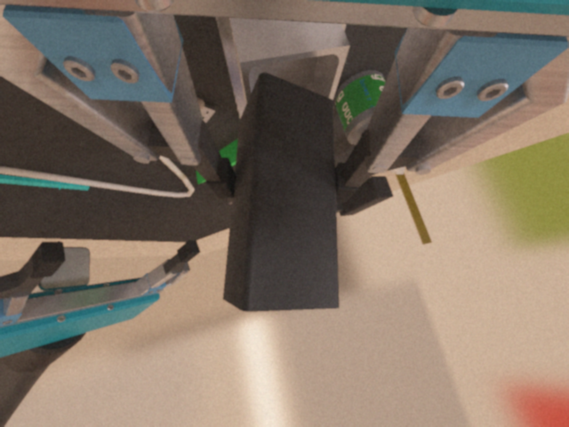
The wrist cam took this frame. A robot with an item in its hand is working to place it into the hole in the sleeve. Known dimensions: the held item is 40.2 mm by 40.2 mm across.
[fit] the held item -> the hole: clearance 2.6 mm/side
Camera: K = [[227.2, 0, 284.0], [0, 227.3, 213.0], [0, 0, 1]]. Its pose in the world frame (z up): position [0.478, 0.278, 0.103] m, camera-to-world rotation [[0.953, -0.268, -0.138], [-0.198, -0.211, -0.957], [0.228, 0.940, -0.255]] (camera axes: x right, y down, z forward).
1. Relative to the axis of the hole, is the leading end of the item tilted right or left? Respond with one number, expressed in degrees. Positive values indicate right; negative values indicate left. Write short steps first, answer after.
Leading end at (283, 112)
50 mm back along its center line: (280, 199)
If it were straight, that would be at (306, 196)
The difference has a component of 25.6 px left
At about 2.02 px/mm, that's 25.6 / 2.02 = 12.7 mm
Its back end leans asin(12.7 / 50) = 15° that way, so its leading end points right
So: 15
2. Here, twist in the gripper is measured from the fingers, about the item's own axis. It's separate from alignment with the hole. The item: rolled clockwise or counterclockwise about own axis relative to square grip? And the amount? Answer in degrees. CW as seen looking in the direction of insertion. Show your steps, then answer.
Across its leading end, its midline runs from (248, 100) to (314, 123)
Square in the fingers, that would run from (246, 110) to (319, 114)
So it's rolled about 23° clockwise
So: clockwise, 23°
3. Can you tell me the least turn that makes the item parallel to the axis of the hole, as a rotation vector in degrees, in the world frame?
[3, 15, 0]
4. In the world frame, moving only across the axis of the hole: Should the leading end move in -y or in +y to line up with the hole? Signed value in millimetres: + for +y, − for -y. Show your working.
Move right ≈ 7.1 mm, along [1.00, 0.01, 0.00]
Move away from the camera ≈ 1.1 mm, along [0.01, -1.00, 0.00]
y: 7.1 × 0.01 + 1.1 × -1.0 = -1.0 mm
So: -1.0
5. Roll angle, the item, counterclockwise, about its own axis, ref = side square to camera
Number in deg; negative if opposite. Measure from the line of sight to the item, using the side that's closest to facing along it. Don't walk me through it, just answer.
-23
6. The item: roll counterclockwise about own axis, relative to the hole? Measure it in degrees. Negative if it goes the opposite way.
-23
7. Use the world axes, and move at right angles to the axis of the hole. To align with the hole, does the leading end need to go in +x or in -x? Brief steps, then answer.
Move right ≈ 7.1 mm, along [1.00, 0.01, 0.00]
Move away from the camera ≈ 1.1 mm, along [0.01, -1.00, 0.00]
x: 7.1 × 1.0 + 1.1 × 0.01 = 7.1 mm
So: +x
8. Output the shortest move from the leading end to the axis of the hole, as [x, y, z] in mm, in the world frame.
[7.1, -1.1, 0.0]
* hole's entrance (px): (292, 97)
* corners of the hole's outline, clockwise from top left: (247, 67), (342, 52), (323, 117), (256, 129)
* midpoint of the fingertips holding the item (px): (282, 188)
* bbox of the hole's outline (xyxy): [247, 52, 342, 129]
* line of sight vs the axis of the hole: 50°
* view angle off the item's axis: 51°
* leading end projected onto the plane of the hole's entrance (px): (280, 100)
